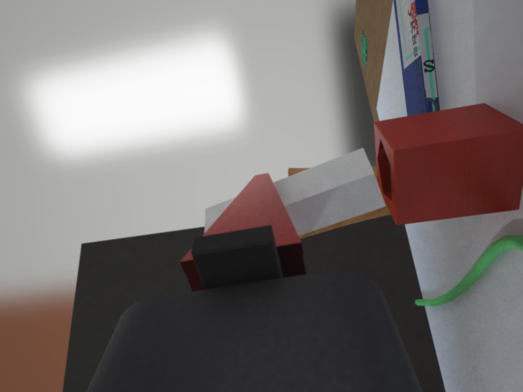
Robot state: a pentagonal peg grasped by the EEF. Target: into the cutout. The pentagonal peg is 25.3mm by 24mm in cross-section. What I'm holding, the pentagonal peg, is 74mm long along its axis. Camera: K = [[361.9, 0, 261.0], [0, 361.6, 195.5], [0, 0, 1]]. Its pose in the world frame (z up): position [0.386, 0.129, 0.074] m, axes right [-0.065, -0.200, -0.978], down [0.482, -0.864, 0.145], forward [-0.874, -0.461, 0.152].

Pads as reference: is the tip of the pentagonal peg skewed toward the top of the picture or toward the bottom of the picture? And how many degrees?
up, 13°
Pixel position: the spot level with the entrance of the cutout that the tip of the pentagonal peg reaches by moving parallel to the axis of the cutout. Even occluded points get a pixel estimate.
(386, 176)
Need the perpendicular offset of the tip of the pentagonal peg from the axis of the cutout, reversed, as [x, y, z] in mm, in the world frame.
[-4.3, 0.2, 0.0]
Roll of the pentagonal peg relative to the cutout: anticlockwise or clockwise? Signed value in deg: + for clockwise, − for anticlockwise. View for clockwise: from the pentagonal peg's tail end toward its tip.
0
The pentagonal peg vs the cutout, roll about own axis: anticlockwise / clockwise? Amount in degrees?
0°
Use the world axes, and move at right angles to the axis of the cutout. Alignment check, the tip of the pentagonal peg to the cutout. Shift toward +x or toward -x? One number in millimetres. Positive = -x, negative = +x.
4.3
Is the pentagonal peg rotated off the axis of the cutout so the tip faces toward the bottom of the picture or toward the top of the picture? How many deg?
up, 12°
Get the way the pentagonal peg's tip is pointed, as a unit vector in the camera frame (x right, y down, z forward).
[0.90, -0.34, -0.25]
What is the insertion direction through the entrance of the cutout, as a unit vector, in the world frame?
[0.00, 0.00, -1.00]
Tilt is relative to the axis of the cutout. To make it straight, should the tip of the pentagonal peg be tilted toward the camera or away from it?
The tip should be tilted 6° away from the camera.
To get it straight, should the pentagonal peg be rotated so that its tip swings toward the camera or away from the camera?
Away from the camera
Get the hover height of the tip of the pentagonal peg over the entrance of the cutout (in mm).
5.0 mm
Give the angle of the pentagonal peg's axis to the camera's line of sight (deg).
87°
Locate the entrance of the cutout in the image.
(384, 171)
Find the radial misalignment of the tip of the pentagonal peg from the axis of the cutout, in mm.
4.3 mm
